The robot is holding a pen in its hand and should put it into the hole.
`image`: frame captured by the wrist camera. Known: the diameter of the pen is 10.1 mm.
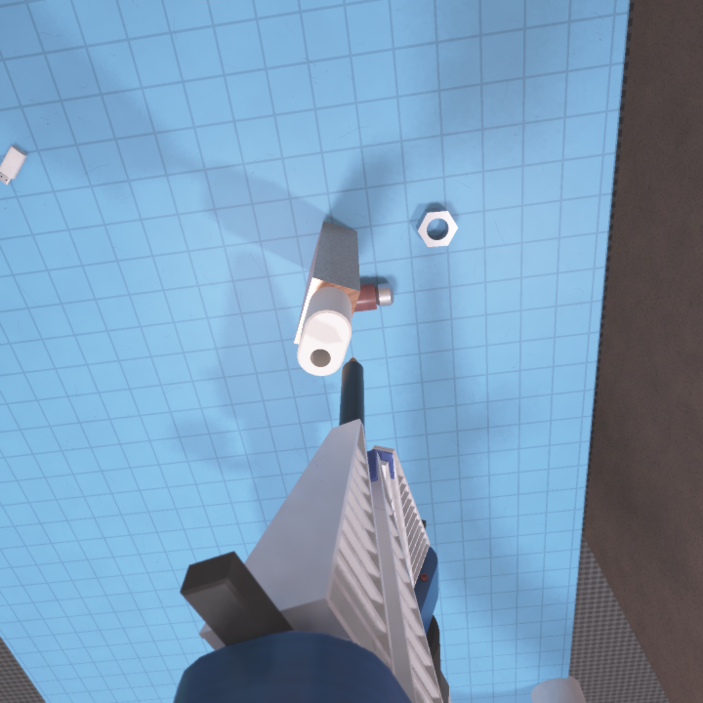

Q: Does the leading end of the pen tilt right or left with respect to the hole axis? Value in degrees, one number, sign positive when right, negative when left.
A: 1

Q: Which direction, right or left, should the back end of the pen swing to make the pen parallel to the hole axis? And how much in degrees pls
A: right, 1°

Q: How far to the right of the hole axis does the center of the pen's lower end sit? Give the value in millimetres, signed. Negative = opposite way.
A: 16

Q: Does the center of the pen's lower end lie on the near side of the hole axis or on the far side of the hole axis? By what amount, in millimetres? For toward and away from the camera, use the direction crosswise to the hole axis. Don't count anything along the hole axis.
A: near side, 7 mm

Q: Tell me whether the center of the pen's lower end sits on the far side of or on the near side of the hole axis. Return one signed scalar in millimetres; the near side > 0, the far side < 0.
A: 7

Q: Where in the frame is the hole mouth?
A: (320, 358)

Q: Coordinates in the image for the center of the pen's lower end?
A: (353, 357)

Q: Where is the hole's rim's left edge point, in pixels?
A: (310, 357)

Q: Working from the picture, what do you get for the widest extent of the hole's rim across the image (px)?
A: 21 px

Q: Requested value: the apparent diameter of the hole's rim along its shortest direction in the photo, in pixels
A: 18 px

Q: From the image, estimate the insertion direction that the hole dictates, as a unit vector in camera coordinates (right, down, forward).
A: [0.00, -0.46, 0.89]

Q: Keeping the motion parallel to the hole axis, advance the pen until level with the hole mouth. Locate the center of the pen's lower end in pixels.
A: (352, 346)
